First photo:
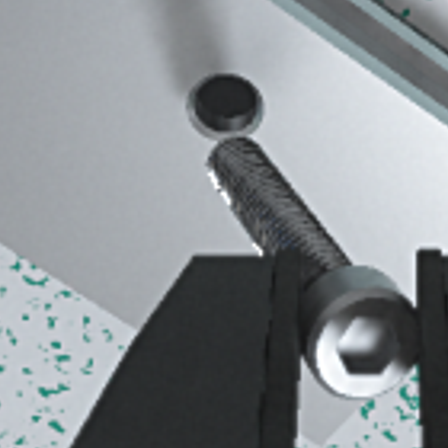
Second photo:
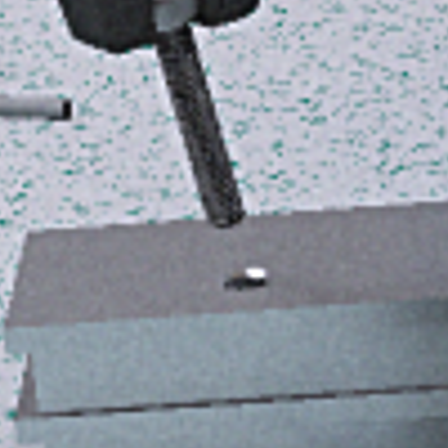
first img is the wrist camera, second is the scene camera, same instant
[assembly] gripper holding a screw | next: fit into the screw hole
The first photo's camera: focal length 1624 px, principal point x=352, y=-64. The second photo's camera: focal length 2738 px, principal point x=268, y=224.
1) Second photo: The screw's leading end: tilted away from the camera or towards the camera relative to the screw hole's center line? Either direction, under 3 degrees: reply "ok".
Away
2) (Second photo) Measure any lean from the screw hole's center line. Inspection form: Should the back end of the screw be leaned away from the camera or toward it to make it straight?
The back end should be leaned 18° away from the camera.
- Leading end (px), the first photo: x=235, y=161
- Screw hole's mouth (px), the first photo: x=225, y=108
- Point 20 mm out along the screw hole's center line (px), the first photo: x=209, y=208
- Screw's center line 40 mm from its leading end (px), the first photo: x=359, y=334
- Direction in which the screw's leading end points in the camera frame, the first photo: [-0.31, -0.20, 0.93]
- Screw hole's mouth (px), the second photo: x=244, y=279
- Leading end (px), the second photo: x=227, y=218
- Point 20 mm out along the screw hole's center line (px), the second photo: x=233, y=152
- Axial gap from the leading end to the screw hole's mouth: 9.9 mm
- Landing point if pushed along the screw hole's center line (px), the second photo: x=232, y=281
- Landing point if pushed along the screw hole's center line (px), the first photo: x=241, y=114
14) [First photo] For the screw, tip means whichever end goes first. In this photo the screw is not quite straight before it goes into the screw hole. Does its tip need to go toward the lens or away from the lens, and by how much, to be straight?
Toward the lens, 12°
